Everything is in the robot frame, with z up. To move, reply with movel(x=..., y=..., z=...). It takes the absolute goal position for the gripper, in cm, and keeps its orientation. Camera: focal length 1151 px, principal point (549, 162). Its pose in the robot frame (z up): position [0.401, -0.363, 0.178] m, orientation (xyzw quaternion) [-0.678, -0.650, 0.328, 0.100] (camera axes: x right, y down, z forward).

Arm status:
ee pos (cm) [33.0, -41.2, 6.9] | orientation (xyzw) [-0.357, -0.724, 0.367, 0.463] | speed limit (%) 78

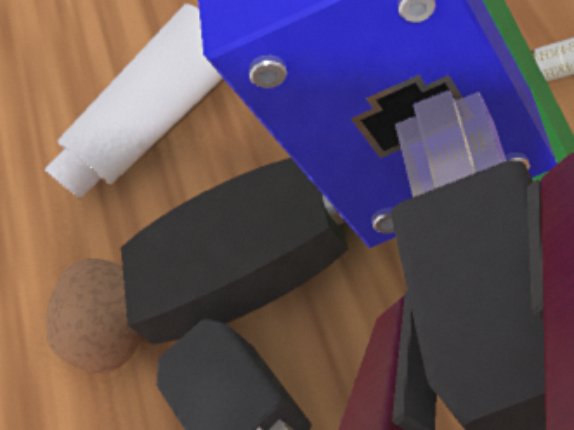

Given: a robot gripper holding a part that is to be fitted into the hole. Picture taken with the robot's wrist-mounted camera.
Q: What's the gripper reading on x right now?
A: 33.0
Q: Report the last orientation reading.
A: [-0.357, -0.724, 0.367, 0.463]
